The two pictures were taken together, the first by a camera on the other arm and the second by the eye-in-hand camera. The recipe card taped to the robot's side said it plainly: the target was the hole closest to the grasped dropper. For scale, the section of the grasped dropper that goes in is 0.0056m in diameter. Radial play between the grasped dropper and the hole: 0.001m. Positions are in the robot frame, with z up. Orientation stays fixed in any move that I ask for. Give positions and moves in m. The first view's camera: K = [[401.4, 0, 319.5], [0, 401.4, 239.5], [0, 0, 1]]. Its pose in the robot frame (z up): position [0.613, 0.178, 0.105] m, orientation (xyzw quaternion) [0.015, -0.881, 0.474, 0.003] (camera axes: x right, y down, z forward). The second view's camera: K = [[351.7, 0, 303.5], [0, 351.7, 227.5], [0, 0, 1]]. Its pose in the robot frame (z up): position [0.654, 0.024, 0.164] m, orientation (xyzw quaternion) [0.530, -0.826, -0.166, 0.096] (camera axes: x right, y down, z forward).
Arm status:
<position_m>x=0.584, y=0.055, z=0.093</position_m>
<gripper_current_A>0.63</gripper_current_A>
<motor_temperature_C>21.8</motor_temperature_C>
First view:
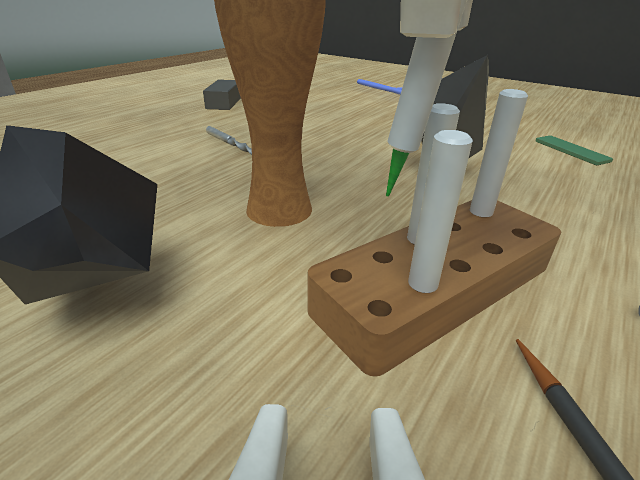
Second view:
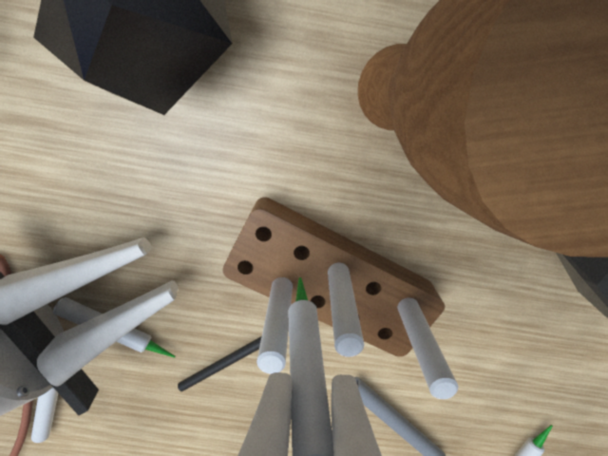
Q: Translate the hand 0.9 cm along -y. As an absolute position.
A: x=0.584, y=0.046, z=0.093
